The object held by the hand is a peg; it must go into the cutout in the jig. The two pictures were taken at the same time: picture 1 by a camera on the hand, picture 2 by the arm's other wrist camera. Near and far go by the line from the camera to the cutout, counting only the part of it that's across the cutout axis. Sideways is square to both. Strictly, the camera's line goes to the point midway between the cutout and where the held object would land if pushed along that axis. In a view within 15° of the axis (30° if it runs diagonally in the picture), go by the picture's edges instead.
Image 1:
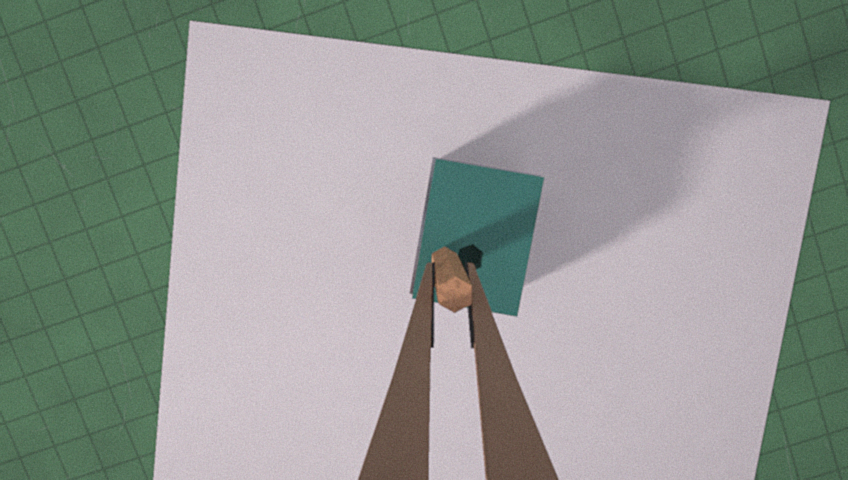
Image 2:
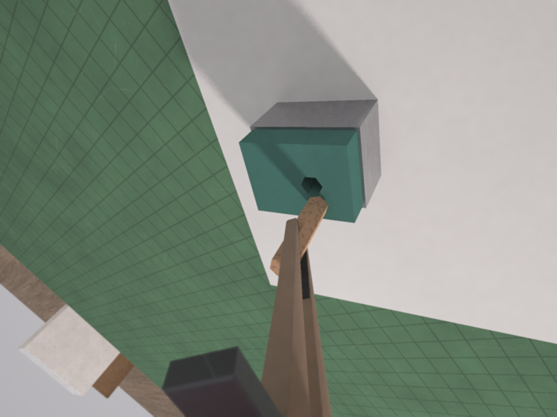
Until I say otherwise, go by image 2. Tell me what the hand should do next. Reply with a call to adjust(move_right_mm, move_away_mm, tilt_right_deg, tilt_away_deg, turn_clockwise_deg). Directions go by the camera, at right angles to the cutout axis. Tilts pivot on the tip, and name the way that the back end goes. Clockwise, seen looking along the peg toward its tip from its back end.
adjust(-8.6, -7.7, -1, 5, 9)
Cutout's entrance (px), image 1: [470, 258]
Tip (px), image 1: [444, 260]
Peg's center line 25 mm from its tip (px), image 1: [448, 274]
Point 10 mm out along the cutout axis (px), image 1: [472, 261]
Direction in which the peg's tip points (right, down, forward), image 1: [-0.03, -0.16, 0.99]
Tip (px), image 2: [317, 205]
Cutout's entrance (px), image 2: [311, 185]
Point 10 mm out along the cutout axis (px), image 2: [304, 196]
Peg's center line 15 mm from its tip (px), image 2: [309, 220]
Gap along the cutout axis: 2.0 mm
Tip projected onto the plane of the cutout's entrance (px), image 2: [319, 203]
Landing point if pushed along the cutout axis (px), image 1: [444, 259]
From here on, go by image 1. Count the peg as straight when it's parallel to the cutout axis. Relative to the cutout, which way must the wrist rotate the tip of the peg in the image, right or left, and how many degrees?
Right, 3 degrees
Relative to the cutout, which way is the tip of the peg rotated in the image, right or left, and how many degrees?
Left, 3 degrees
